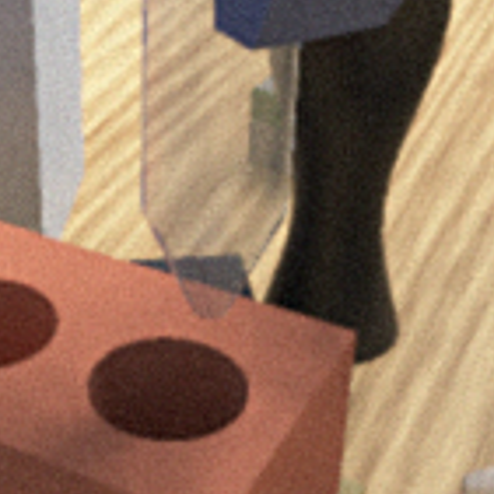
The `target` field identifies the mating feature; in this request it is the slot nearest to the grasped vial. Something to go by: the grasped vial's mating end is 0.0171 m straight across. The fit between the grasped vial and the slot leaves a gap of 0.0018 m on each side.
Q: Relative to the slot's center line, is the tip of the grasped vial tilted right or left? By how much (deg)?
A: 0 degrees
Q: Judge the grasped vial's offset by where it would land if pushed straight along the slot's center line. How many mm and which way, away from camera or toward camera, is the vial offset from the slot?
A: 2.1 mm away from the camera.
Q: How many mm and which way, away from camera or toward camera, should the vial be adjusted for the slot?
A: 2.1 mm toward the camera.
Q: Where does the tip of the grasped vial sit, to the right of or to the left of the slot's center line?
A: Right
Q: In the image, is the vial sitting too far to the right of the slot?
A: Yes
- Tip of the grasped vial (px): [209, 309]
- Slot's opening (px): [167, 387]
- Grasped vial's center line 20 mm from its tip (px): [214, 171]
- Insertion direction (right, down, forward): [0.06, 0.83, 0.55]
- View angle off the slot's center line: 50 degrees
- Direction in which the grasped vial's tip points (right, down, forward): [0.06, 0.83, 0.55]
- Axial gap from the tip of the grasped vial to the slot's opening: 11.1 mm
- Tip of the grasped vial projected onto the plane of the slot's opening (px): [207, 378]
